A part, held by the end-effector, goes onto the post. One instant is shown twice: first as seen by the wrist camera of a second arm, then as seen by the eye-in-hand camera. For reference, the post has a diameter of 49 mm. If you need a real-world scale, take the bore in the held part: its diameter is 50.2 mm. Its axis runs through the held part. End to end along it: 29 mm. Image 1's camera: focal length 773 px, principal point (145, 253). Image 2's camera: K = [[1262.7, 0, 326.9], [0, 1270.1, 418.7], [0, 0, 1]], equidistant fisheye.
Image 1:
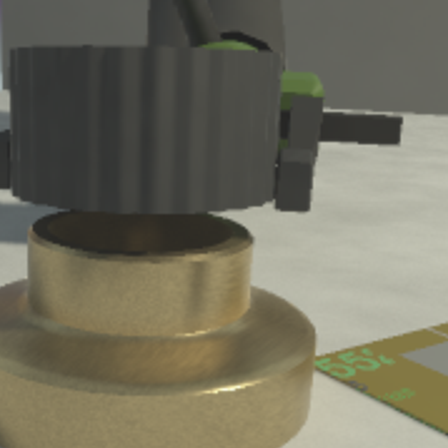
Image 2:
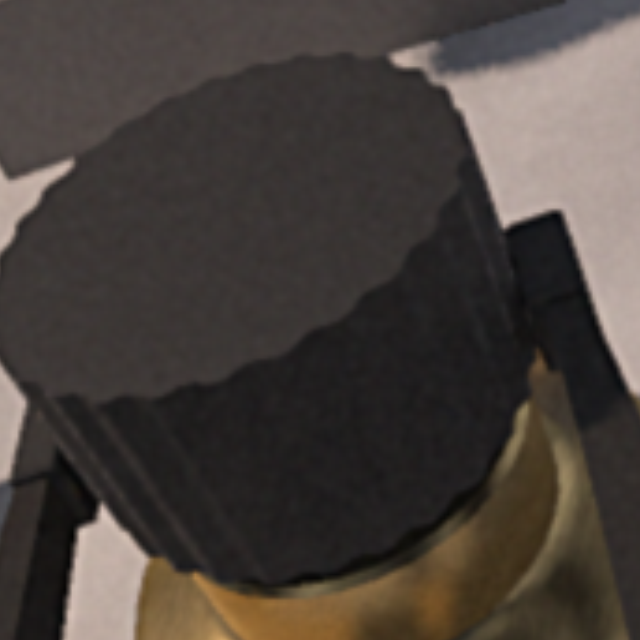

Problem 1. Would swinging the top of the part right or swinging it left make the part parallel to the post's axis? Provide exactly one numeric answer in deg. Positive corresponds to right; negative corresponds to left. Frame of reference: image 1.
1
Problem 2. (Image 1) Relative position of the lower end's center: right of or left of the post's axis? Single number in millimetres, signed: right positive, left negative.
0.2
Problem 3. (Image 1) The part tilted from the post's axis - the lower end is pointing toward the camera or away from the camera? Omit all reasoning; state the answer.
toward
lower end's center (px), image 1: (143, 193)
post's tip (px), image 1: (141, 227)
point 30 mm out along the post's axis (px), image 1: (145, 87)
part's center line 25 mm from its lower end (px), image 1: (145, 74)
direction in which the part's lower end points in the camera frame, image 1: [-0.02, 0.98, 0.21]
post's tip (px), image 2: (335, 434)
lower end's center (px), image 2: (310, 391)
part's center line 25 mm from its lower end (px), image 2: (228, 234)
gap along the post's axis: 7.7 mm
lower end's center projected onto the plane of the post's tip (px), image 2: (334, 435)
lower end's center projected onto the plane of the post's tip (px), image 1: (142, 227)
